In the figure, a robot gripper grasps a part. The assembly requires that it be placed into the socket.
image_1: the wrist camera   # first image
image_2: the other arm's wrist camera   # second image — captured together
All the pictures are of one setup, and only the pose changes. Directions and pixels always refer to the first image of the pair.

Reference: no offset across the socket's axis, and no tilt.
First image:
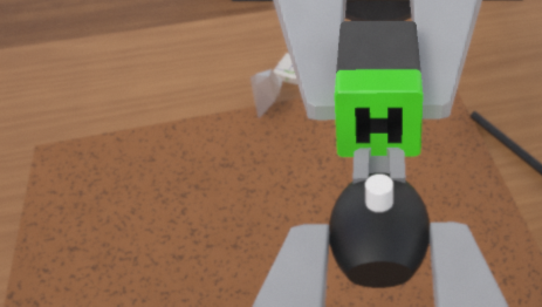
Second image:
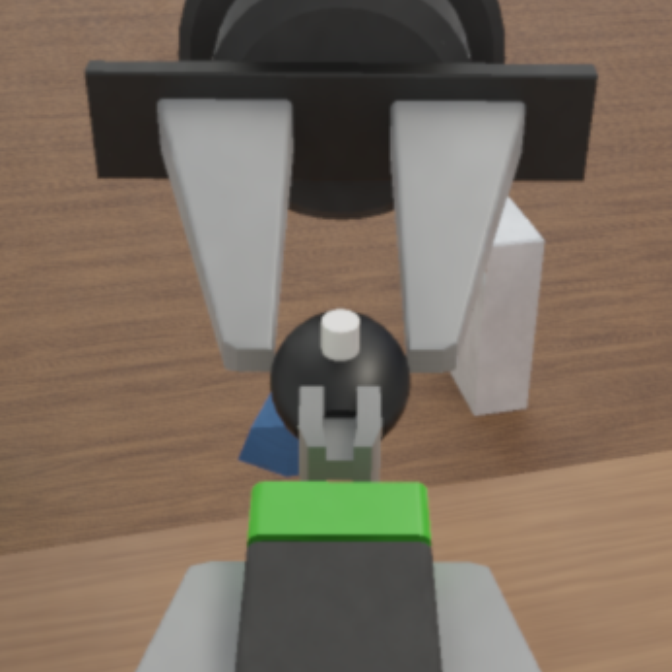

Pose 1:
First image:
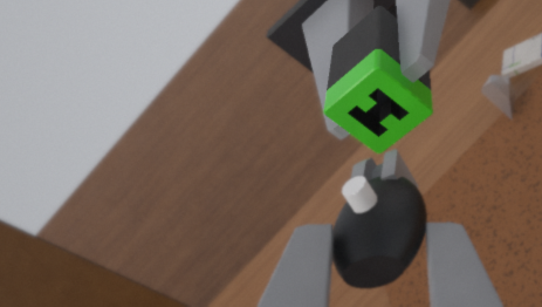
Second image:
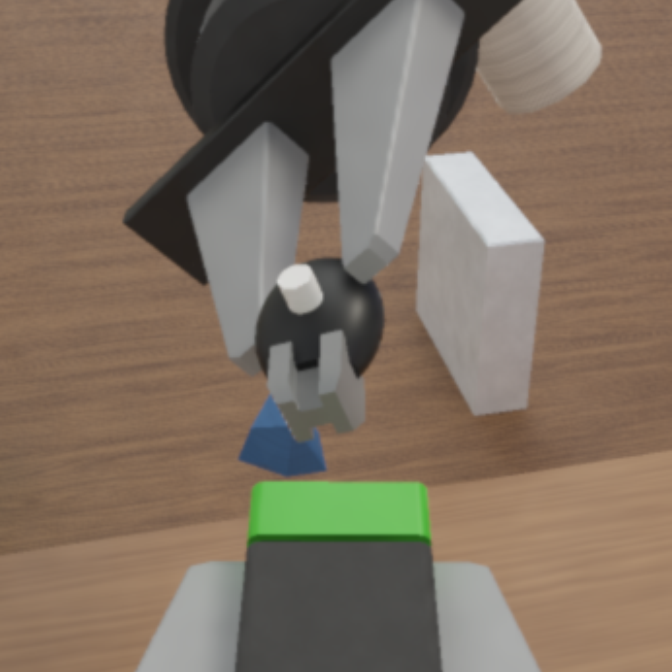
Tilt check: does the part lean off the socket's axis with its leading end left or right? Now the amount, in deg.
Right, 5 deg

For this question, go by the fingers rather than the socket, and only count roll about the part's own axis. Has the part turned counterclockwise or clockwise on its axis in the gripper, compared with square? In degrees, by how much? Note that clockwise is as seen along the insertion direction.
Counterclockwise, 27 deg

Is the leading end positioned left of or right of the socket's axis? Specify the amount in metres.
Right, 0.002 m

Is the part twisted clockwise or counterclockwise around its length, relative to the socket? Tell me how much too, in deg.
Clockwise, 19 deg

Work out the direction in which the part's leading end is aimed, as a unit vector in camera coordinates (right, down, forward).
[0.07, -0.46, 0.89]

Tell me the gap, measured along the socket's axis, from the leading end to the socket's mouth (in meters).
0.022 m

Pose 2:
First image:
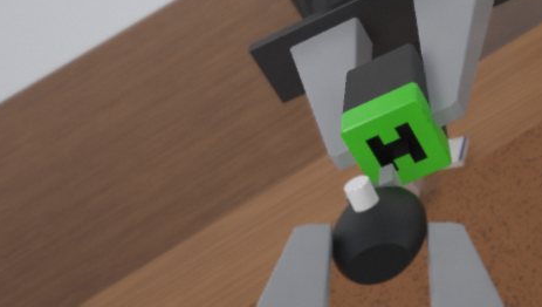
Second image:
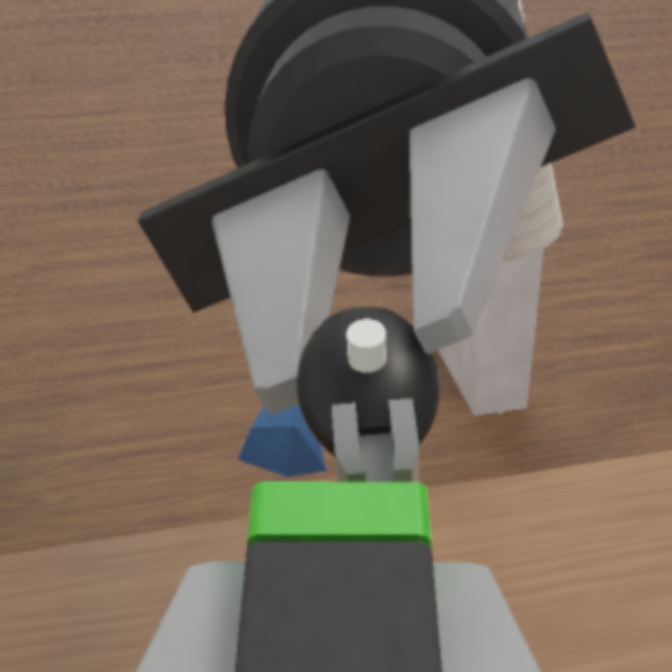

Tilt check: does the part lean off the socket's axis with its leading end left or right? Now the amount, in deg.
0 deg

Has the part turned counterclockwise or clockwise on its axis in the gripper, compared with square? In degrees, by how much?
Counterclockwise, 24 deg

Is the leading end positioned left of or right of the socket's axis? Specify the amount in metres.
Left, 0.004 m

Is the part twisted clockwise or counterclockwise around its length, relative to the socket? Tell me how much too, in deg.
Clockwise, 3 deg

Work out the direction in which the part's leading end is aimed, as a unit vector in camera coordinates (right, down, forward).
[-0.02, -0.24, 0.97]

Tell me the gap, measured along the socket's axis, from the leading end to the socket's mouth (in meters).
0.010 m

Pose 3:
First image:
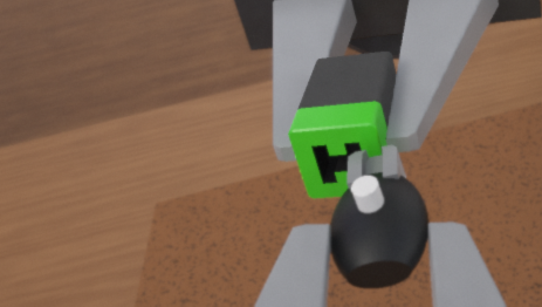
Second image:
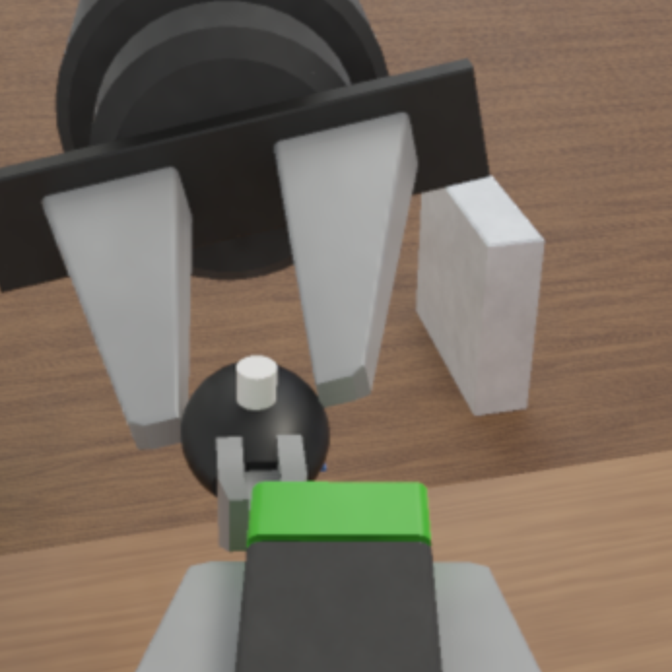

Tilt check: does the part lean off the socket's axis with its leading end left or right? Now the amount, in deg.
Left, 8 deg

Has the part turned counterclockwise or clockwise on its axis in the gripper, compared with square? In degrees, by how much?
Counterclockwise, 14 deg

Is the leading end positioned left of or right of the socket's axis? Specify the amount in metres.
Right, 0.008 m

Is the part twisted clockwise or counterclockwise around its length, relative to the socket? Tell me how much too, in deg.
Counterclockwise, 3 deg

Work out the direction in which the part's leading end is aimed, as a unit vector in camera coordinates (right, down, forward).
[-0.03, -0.54, 0.84]

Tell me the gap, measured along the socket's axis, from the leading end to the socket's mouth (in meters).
0.002 m
